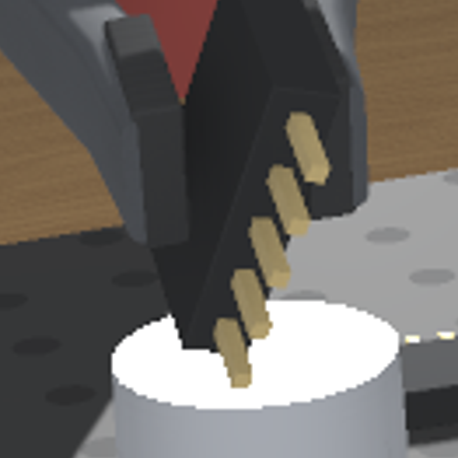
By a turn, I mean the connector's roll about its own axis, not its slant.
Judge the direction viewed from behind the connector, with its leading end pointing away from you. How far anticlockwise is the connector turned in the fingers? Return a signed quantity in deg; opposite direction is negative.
+20
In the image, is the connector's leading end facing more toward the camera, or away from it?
toward
